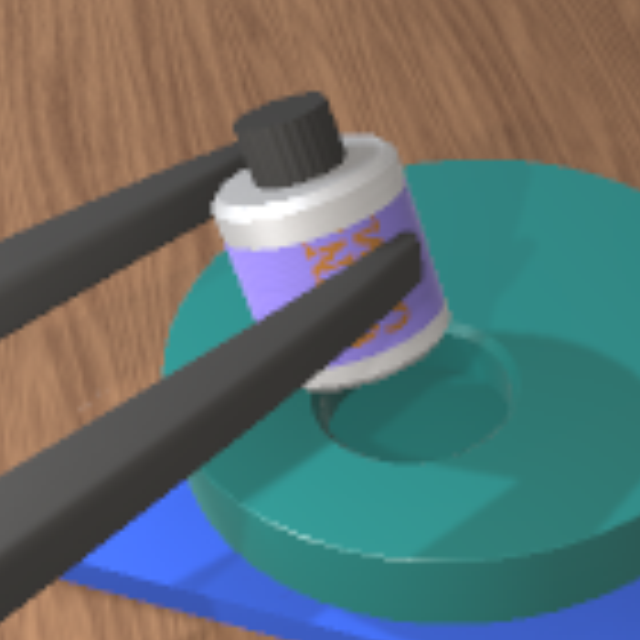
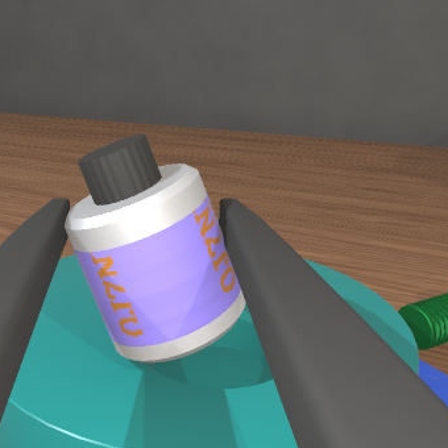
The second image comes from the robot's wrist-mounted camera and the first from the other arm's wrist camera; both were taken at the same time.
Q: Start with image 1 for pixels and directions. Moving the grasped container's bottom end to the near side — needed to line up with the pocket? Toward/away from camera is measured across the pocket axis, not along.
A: Yes

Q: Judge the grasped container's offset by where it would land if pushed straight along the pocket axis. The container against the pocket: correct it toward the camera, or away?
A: toward the camera

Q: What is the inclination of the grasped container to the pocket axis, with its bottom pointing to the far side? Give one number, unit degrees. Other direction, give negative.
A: -18

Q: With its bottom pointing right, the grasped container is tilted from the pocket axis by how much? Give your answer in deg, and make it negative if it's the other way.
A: 11

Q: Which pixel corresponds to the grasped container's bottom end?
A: [365, 349]

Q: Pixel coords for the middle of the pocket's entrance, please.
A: [415, 388]

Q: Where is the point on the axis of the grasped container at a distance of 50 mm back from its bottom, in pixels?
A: [283, 122]

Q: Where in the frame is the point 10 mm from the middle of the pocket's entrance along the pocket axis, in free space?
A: [411, 352]

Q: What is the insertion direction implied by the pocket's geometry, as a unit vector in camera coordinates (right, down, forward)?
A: [0.02, 0.66, 0.75]

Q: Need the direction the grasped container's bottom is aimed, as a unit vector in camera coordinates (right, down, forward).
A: [0.26, 0.82, 0.51]

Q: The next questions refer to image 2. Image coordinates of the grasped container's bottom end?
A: [182, 323]

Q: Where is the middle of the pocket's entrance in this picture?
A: [214, 342]

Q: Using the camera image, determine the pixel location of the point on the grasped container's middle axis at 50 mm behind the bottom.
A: [114, 156]

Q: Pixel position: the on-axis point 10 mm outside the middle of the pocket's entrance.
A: [214, 309]

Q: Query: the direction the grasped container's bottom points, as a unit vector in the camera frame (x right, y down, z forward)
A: [0.36, 0.92, 0.13]

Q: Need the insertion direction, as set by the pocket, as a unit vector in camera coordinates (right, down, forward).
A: [0.00, 0.99, 0.17]

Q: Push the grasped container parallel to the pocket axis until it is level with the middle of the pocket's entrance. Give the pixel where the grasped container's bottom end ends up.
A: [181, 350]

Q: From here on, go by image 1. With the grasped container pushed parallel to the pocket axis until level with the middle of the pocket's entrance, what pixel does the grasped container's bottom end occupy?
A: [369, 378]

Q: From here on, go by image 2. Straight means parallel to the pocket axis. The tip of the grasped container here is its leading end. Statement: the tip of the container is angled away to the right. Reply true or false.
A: true

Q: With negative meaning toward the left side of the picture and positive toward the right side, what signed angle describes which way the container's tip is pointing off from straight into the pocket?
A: +21°
